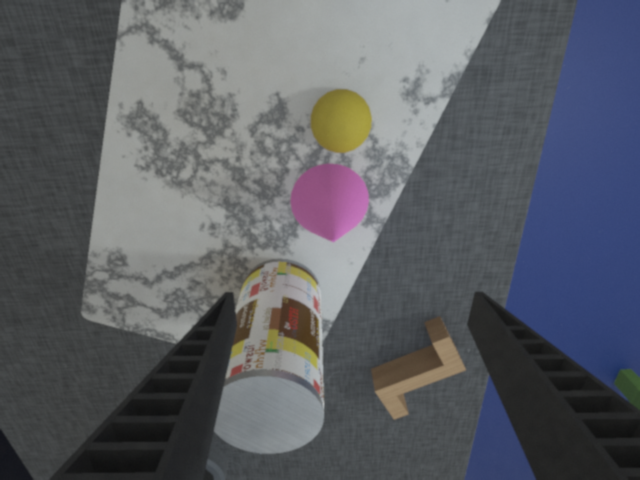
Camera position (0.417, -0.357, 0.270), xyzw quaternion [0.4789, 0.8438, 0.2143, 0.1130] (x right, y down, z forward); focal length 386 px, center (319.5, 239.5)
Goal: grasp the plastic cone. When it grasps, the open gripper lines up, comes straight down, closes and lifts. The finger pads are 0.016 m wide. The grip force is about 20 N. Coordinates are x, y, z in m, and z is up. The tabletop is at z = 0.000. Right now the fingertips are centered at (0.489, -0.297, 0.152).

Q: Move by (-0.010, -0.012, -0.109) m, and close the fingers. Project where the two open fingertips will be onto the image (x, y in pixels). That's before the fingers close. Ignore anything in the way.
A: (256, 178) and (402, 178)

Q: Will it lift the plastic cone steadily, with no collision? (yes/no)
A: no
